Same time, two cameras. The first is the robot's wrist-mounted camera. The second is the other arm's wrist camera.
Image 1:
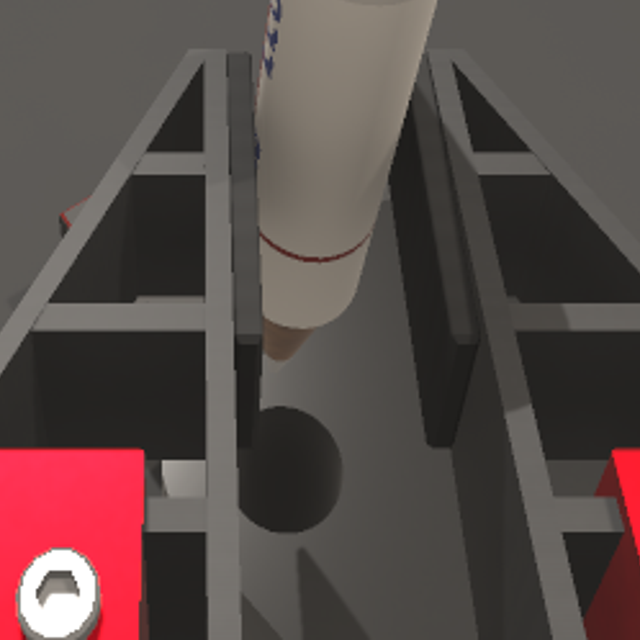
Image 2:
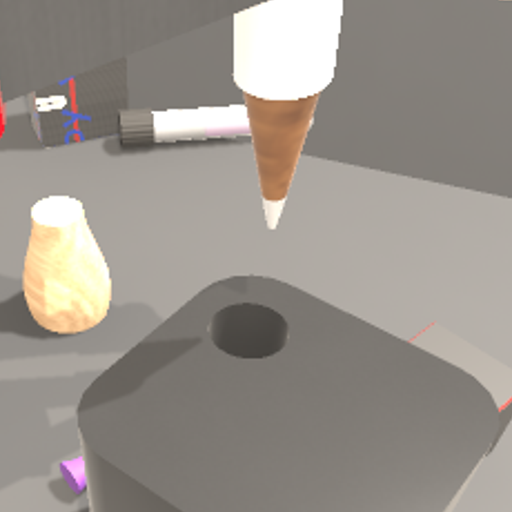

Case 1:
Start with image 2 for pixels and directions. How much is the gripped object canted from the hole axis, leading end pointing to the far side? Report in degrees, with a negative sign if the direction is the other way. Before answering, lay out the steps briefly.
Leading end at (271, 226)
20 mm back along its center line: (281, 99)
If it were straight, that would be at (290, 93)
The difference has a component of 5.4 px to the near side
At about 3.78 px/mm, that's 5.4 / 3.78 = 1.4 mm
Its back end leans asin(1.4 / 20) = 4° that way, so its leading end points to the far side
=> 4
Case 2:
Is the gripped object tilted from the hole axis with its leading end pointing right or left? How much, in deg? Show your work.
Leading end at (271, 226)
20 mm back along its center line: (281, 99)
If it were straight, that would be at (290, 93)
The difference has a component of 8.9 px left
At about 7.59 px/mm, that's 8.9 / 7.59 = 1.2 mm
Its back end leans asin(1.2 / 20) = 3° that way, so its leading end points right
=> 3° right
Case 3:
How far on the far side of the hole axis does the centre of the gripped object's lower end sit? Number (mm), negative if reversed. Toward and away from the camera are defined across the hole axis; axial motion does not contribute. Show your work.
Image 2: leading end at (271, 226), hole at (248, 330)
Image 1: leading end at (274, 367), hole at (283, 467)
Let g be the gap along the axis, d the offset away from image 2's camera, and s the offset to the right in image 2
s ≈ 1.4 mm
In image 2 it looks 16.0 mm out along the axis: 0.75 g + 0.67 d = 16.0
In image 1 it looks -2.0 mm across the axis (right is positive): -0.99 d + 0.12 s = -2.0
Solving: g = 19.4 mm, d = 2.2 mm
=> 2.2
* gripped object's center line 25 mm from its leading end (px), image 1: (297, 257)
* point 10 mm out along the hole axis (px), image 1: (287, 426)
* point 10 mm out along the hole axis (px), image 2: (254, 283)
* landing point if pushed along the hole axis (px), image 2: (258, 322)
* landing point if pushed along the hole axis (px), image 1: (268, 450)
